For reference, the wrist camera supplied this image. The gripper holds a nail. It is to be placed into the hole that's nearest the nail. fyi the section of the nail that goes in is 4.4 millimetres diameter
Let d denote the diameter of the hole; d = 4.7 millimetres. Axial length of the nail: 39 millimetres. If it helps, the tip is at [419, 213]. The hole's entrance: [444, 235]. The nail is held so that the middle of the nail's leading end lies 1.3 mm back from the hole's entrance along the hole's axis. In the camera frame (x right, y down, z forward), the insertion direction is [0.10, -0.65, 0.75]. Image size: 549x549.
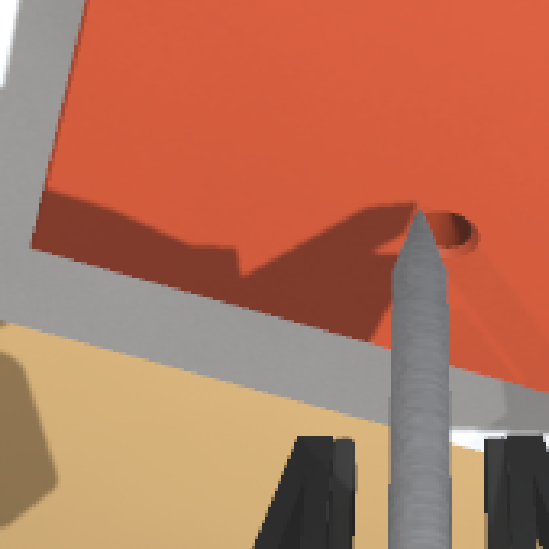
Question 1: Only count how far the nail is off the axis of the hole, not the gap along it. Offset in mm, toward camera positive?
4 mm
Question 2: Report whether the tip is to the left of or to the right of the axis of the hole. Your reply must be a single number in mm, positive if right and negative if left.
-2
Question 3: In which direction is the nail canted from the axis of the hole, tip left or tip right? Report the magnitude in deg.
6 degrees left
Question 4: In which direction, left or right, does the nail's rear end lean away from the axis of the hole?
Right
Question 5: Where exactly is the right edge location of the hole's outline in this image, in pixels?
[471, 238]
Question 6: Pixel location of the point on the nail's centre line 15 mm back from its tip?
[419, 362]
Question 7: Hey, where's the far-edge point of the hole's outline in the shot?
[441, 253]
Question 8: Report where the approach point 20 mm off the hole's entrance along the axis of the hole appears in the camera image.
[421, 438]
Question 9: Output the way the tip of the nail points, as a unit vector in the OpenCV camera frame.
[0.00, -0.65, 0.76]
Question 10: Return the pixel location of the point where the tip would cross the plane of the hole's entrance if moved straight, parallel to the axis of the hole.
[421, 201]
